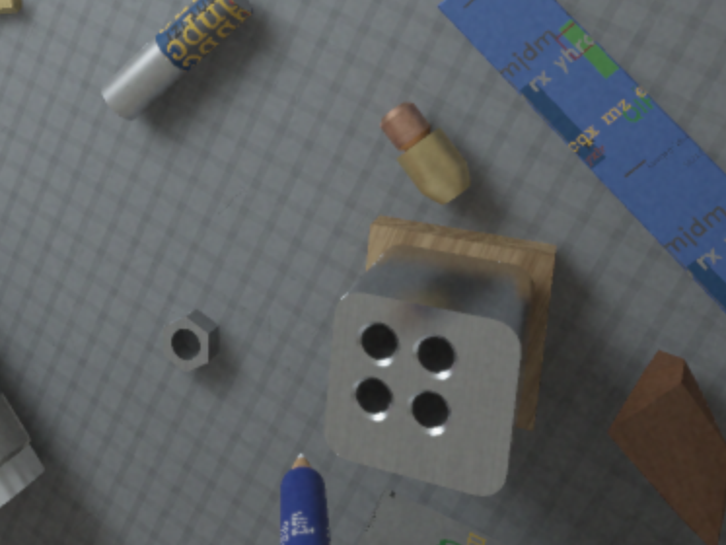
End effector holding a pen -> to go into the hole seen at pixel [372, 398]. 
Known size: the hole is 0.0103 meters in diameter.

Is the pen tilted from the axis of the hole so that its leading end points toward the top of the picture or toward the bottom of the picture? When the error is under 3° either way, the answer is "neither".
down

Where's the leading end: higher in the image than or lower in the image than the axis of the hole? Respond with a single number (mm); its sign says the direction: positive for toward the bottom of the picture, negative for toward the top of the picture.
-3.7

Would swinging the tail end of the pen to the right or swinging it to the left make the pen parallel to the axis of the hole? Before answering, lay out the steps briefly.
Leading end at (301, 455)
30 mm back along its center line: (304, 519)
If it were straight, that would be at (254, 524)
The difference has a component of 47.7 px to the right
At about 4.77 px/mm, that's 47.7 / 4.77 = 10.0 mm
Its tail end leans asin(10.0 / 30) = 19° that way, so its leading end points to the left
So: left
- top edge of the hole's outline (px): (372, 380)
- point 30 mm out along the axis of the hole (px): (343, 447)
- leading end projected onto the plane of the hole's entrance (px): (350, 382)
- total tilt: 20°
